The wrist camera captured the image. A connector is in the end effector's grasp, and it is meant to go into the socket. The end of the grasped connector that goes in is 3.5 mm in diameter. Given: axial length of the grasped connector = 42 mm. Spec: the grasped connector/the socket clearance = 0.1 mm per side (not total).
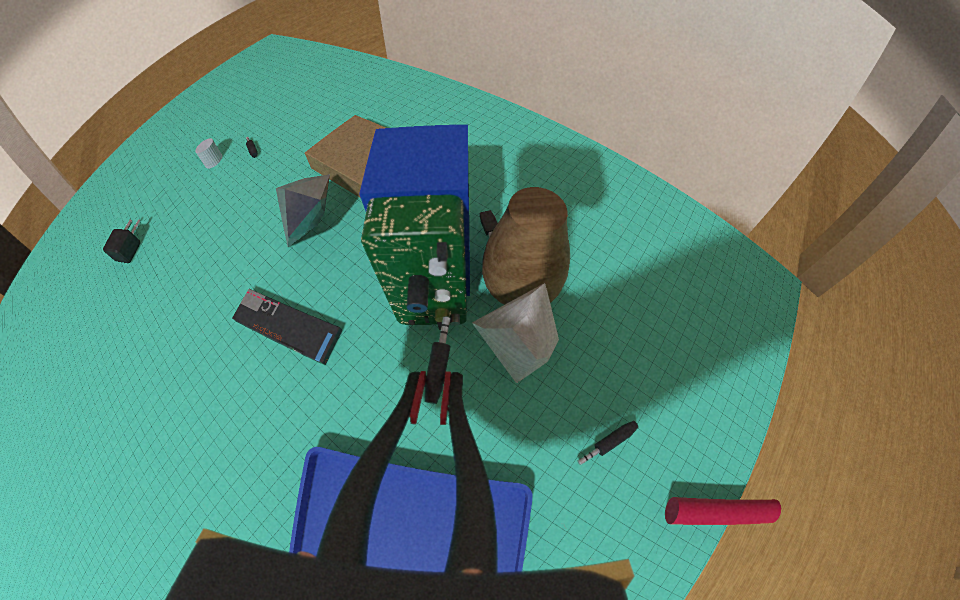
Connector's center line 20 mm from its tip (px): (439, 357)
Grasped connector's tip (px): (446, 317)

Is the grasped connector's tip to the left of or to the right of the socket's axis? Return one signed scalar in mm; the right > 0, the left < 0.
14.3
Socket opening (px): (417, 308)
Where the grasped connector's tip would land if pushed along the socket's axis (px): (446, 316)

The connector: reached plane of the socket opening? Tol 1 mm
Yes
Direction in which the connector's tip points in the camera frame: [0.16, -0.92, 0.37]

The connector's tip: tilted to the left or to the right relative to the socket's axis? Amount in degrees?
9° right

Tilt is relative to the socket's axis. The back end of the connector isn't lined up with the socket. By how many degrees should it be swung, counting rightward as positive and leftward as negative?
+9°
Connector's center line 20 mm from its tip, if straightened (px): (446, 356)

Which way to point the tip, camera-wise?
Away from the camera.

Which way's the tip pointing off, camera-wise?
Toward the camera.

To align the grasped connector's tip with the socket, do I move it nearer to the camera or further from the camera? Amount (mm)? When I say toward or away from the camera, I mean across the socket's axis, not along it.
7.4 mm nearer

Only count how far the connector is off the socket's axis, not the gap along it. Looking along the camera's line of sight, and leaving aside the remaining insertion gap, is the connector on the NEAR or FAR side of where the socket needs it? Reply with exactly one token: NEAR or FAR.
FAR
